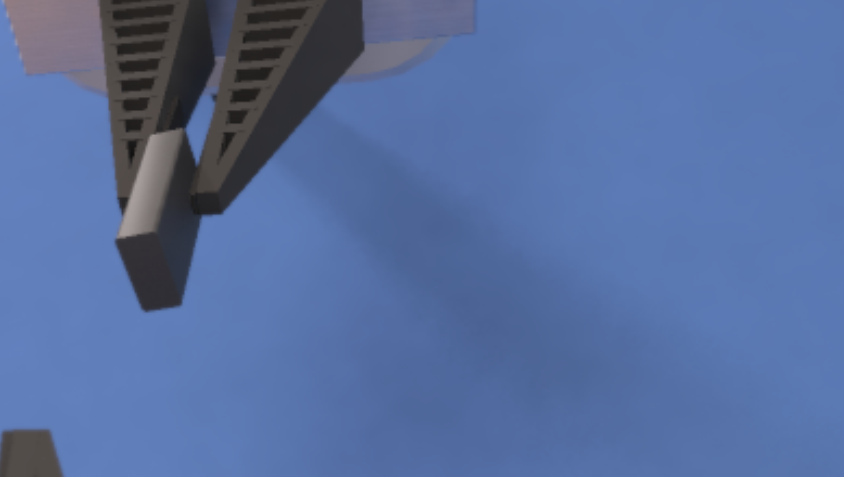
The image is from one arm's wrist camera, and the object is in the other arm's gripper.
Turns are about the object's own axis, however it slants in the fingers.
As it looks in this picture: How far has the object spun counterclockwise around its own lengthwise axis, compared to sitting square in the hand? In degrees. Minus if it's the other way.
+7
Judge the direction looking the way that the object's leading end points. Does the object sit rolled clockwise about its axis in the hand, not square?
Yes
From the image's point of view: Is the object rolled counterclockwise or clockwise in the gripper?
Counterclockwise
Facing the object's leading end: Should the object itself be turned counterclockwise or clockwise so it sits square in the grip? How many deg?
Clockwise, 7 deg
